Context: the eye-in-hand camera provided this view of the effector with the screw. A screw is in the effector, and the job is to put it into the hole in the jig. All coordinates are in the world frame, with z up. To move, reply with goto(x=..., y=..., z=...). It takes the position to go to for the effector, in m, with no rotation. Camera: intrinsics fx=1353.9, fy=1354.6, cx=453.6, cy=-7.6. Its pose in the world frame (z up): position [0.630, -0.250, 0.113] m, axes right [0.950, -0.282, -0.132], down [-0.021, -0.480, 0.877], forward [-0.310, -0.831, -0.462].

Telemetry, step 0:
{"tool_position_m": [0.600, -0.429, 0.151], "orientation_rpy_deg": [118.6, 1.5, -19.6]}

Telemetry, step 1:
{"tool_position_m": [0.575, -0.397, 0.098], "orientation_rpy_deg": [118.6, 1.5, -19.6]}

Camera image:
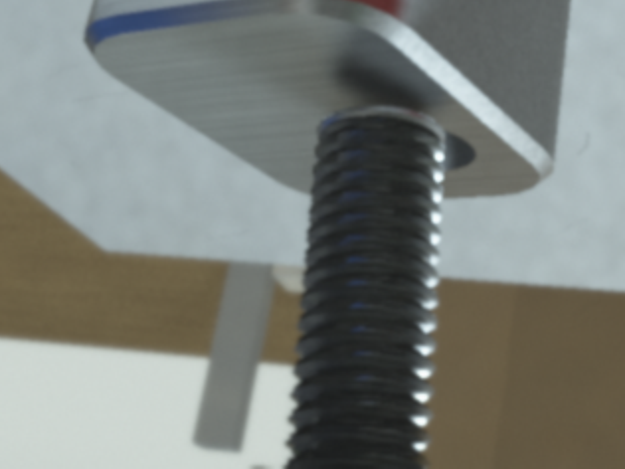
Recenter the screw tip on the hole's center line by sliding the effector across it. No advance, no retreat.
goto(x=0.575, y=-0.409, z=0.098)
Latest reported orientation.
[118.6, 1.5, -19.6]
